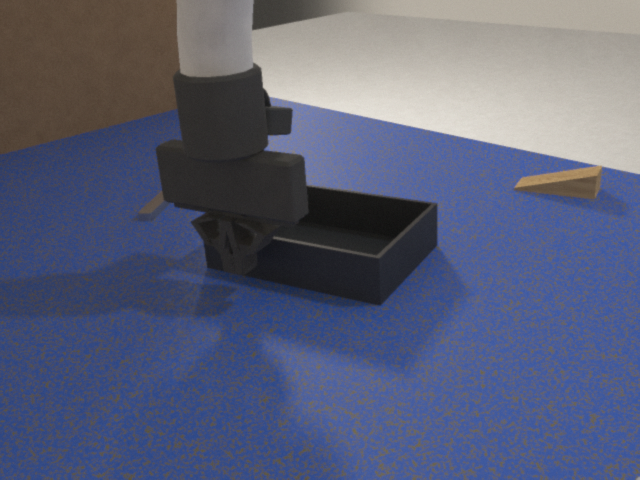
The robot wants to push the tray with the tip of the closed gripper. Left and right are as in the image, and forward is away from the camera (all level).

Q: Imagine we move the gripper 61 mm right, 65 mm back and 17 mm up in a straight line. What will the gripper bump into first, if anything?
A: Nothing
